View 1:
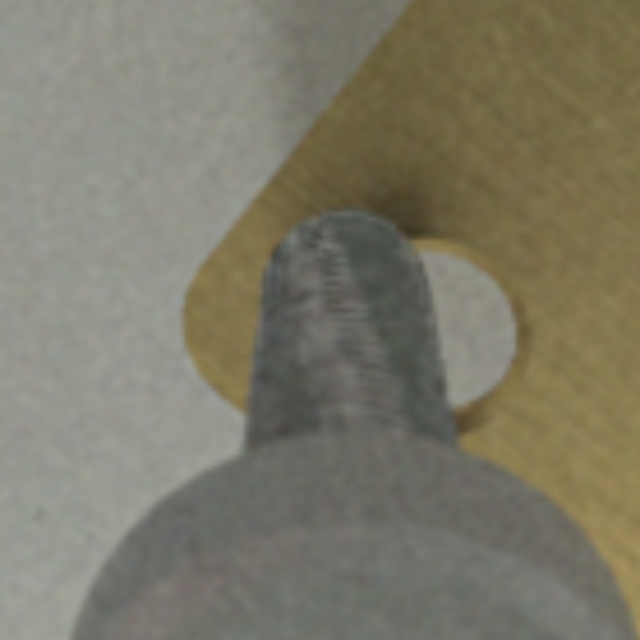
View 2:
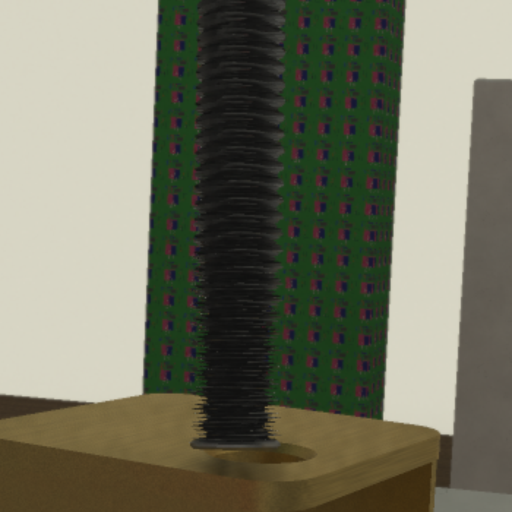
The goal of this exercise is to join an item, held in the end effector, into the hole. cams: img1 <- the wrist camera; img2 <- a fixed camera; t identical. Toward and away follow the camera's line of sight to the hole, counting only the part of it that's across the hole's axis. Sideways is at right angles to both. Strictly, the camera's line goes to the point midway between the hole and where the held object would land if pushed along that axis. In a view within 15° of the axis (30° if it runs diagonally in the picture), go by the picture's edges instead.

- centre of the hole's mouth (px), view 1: (427, 341)
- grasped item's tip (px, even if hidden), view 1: (346, 289)
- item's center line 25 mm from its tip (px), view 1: (348, 348)
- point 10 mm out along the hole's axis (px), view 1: (417, 366)
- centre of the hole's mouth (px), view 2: (260, 451)
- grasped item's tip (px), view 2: (235, 448)
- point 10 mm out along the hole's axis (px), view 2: (262, 407)
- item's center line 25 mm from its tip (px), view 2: (236, 331)
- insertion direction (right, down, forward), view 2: [-0.05, 1.00, 0.07]
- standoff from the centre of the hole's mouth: 2.5 mm
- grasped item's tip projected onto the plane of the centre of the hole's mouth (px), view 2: (234, 460)
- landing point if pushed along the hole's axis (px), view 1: (349, 284)

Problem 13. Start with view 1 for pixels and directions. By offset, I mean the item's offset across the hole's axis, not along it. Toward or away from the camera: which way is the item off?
Toward the camera

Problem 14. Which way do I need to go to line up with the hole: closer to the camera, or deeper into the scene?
Deeper into the scene.

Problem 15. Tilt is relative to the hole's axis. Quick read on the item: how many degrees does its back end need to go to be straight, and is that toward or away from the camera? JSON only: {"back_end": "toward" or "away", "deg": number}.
{"back_end": "away", "deg": 4}

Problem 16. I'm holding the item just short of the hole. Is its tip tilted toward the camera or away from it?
Away from the camera.

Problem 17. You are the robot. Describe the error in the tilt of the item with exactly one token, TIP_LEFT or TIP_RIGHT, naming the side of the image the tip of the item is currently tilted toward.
TIP_LEFT

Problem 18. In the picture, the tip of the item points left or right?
left
